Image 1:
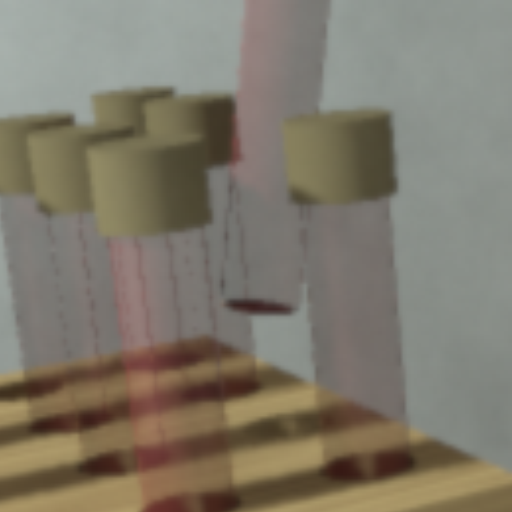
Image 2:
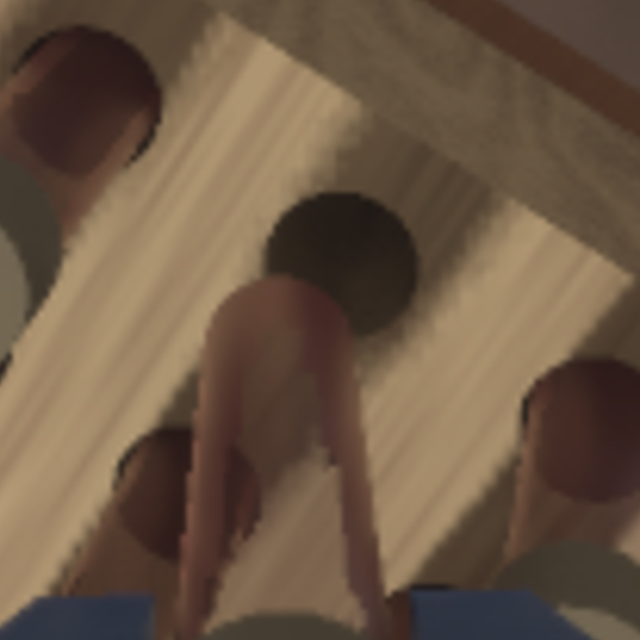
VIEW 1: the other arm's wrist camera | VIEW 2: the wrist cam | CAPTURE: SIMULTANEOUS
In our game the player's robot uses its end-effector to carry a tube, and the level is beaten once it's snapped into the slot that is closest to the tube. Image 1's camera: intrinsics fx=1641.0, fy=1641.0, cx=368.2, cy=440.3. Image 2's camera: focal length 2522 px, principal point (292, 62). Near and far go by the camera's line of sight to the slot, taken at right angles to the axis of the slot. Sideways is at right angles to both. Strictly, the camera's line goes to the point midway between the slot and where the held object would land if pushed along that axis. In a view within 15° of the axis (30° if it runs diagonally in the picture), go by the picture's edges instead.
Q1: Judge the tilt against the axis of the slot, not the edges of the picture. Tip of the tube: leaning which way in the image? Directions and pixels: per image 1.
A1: Left

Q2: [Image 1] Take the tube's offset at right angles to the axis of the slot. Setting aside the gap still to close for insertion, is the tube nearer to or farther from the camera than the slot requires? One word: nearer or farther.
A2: farther

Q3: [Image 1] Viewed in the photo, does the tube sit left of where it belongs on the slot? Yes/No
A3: Yes

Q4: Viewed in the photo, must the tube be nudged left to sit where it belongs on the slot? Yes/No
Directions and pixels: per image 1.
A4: No
